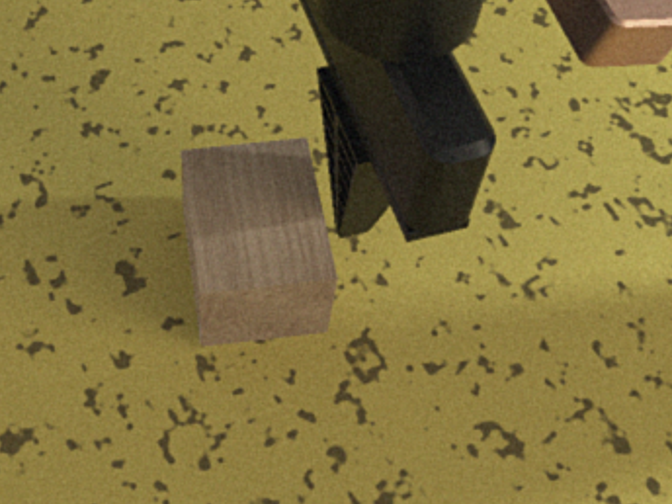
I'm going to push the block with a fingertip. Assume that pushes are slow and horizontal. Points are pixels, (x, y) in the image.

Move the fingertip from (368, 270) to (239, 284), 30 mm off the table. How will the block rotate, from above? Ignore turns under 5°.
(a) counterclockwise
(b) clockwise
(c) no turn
b

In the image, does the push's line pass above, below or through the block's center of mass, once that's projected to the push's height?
Below it
